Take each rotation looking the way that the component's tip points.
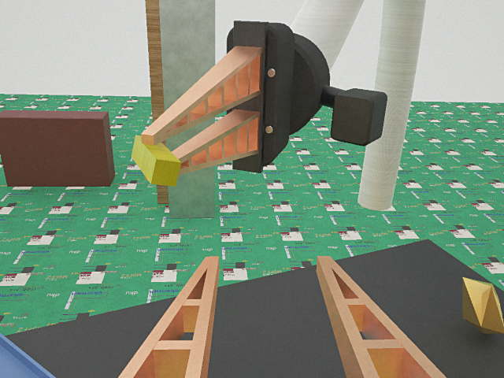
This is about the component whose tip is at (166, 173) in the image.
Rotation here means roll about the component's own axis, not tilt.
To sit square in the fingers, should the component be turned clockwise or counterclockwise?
Clockwise
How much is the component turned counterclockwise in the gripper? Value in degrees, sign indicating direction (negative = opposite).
16
